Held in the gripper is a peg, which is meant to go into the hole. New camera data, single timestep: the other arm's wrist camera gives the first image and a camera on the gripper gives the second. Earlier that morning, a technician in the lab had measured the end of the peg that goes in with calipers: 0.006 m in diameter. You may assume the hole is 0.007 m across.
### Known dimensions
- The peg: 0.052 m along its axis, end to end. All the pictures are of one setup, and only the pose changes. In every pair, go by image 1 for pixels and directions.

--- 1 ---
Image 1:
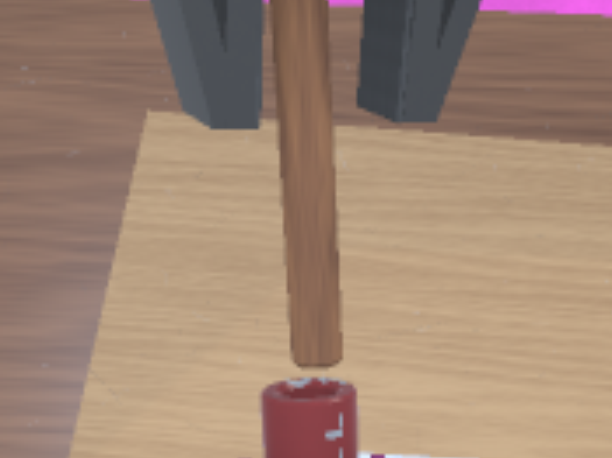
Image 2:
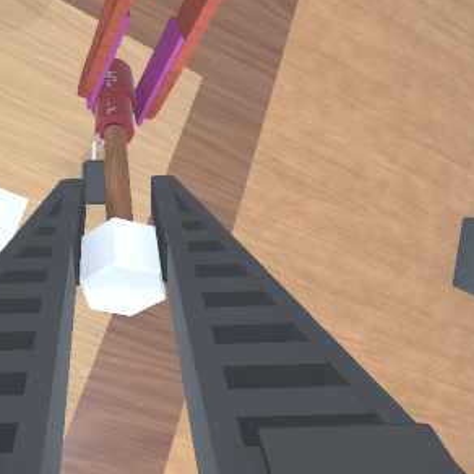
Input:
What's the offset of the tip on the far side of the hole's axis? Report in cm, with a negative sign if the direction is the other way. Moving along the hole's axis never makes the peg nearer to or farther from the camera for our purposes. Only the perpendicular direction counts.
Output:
-0.28
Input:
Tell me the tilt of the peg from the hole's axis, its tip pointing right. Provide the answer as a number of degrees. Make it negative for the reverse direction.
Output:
1
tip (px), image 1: (317, 364)
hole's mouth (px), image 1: (308, 389)
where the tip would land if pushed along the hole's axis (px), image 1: (318, 394)

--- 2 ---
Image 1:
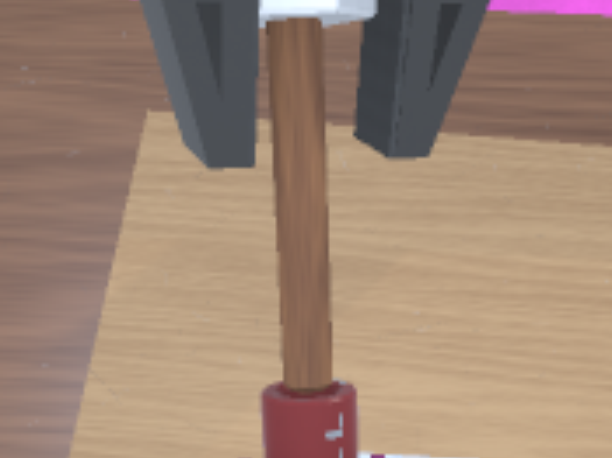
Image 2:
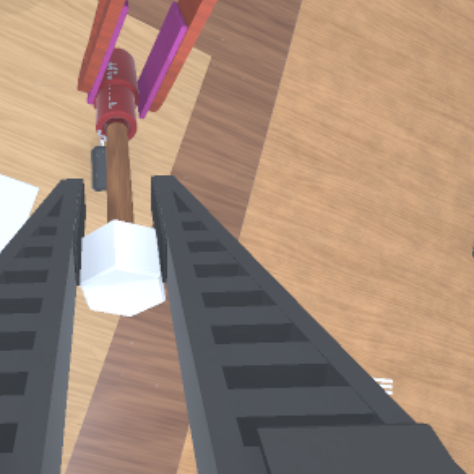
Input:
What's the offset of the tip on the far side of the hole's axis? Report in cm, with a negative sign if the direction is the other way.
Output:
0.00
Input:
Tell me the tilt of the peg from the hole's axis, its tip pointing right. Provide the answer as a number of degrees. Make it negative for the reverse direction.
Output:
0
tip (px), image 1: (308, 387)
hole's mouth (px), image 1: (308, 389)
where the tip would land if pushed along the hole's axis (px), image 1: (308, 389)

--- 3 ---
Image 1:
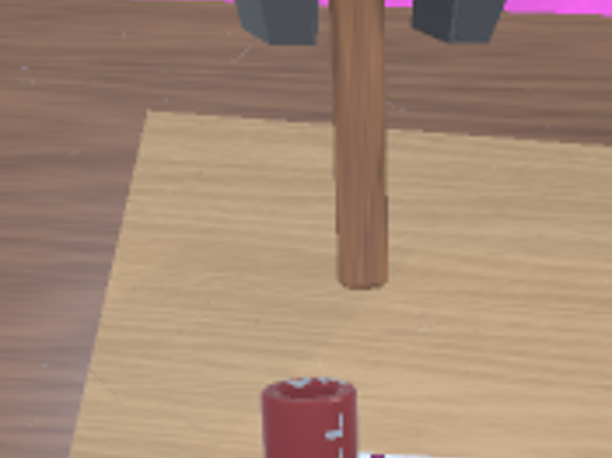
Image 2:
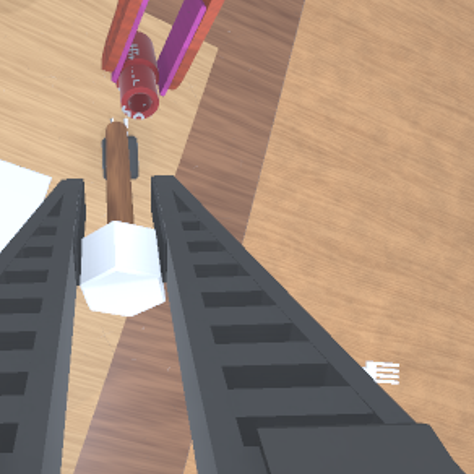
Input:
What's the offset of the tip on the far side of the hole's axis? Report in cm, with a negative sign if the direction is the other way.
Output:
0.28
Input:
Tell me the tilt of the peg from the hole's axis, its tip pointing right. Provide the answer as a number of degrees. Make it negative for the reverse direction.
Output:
0
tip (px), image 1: (363, 286)
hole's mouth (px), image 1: (308, 389)
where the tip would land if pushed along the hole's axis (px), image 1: (365, 381)

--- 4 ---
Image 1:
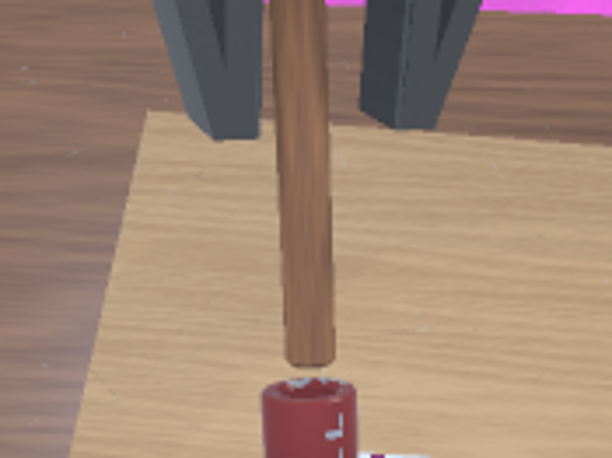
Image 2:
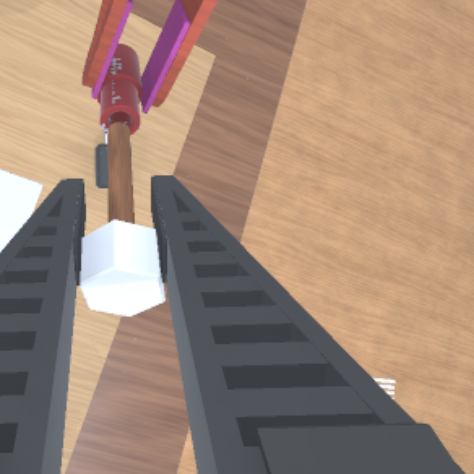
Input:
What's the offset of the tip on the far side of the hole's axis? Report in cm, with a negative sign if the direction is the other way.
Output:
0.02
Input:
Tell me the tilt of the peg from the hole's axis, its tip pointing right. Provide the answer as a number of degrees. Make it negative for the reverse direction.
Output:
0
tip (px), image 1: (310, 364)
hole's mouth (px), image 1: (308, 389)
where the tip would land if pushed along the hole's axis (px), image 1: (311, 388)

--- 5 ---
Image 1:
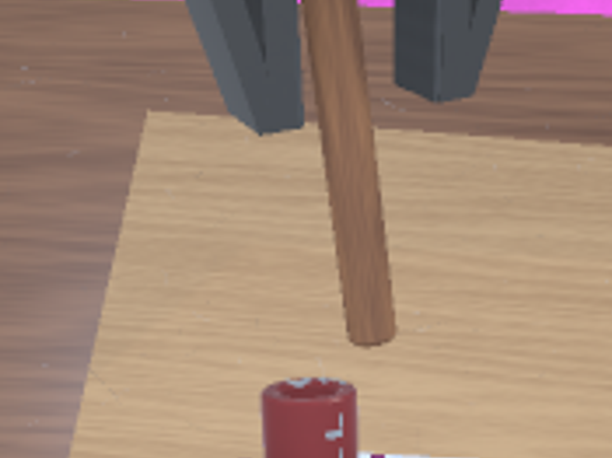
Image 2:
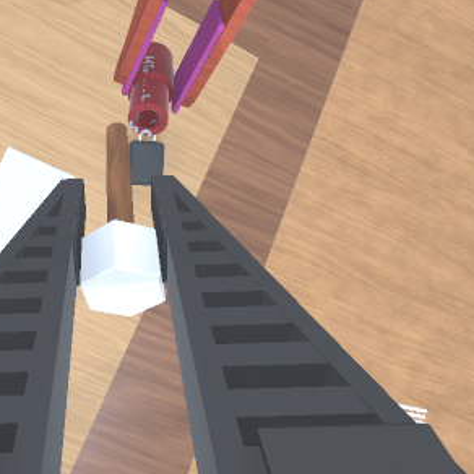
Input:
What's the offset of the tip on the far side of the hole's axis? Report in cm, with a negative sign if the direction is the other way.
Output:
0.31
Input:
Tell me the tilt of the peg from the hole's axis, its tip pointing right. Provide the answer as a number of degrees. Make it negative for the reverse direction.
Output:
6
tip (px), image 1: (373, 341)
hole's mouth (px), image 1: (308, 389)
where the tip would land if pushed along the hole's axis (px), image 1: (373, 380)

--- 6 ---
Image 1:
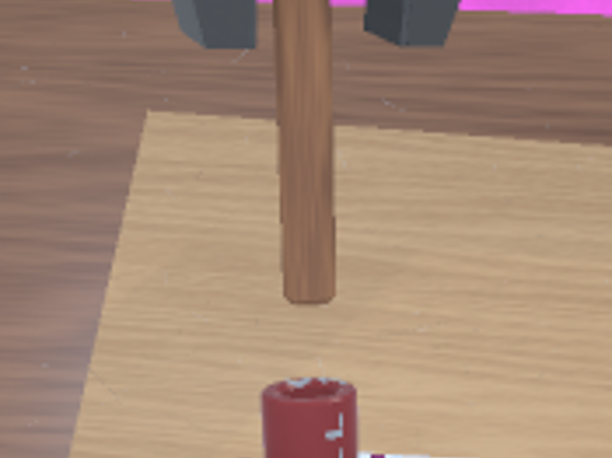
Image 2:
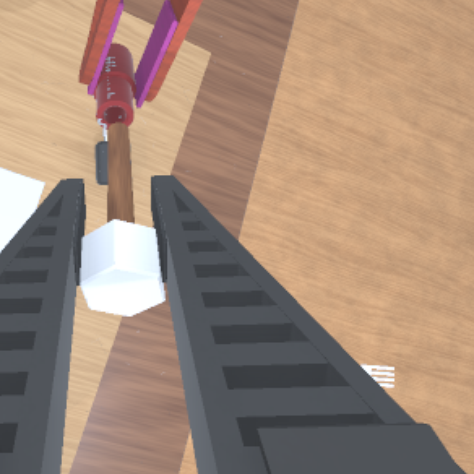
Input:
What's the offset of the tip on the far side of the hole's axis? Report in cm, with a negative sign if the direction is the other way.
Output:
-0.35
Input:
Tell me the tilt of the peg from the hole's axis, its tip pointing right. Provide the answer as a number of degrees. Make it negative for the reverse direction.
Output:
-1
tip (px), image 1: (309, 302)
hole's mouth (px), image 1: (308, 389)
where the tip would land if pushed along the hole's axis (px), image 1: (313, 396)
